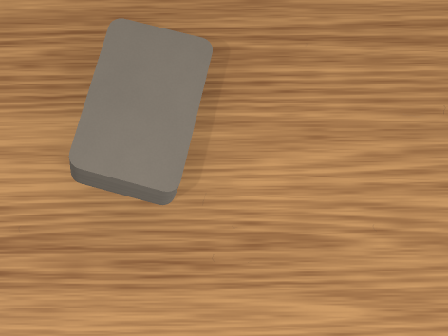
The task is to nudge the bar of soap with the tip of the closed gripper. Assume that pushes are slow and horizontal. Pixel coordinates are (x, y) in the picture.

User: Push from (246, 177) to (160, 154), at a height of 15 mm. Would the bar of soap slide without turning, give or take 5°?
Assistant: No.
